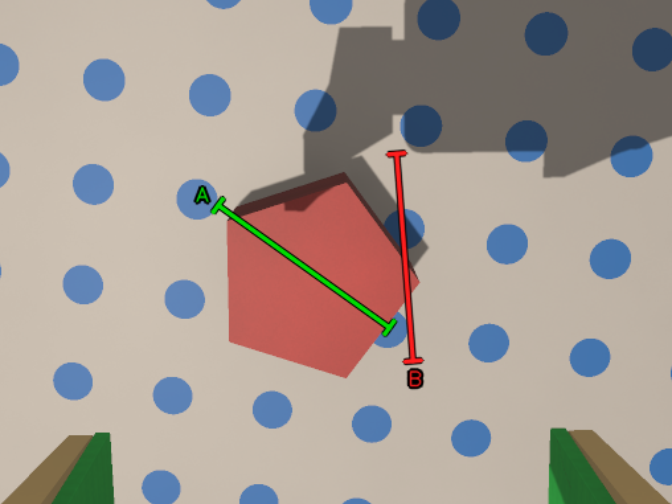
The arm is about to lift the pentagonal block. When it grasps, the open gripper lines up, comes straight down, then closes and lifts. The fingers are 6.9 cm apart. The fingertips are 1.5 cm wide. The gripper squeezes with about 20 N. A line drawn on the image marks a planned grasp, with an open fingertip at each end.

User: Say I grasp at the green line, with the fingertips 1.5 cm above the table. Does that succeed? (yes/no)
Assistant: yes
